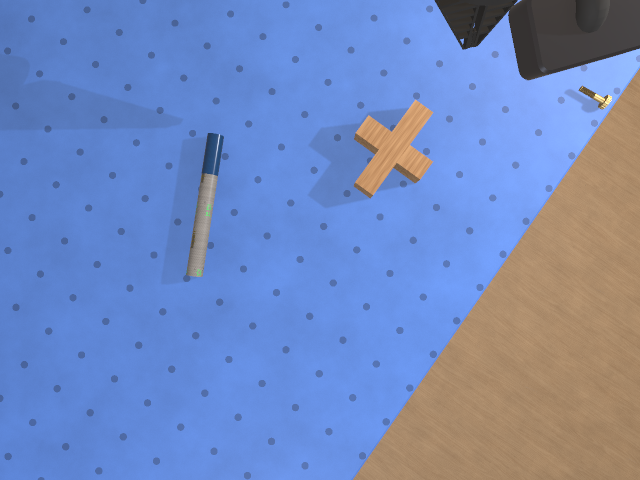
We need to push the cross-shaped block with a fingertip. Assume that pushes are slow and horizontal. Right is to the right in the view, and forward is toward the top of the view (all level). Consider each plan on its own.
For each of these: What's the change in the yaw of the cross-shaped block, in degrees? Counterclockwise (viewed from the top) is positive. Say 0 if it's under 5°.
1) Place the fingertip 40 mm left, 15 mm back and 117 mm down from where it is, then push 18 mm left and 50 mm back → 30
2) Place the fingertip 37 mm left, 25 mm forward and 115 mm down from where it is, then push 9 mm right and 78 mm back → -24
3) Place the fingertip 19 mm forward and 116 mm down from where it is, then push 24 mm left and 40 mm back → 0
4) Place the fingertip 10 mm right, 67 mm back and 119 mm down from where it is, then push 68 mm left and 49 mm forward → 57
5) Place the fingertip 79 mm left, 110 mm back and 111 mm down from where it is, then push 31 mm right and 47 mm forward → 0
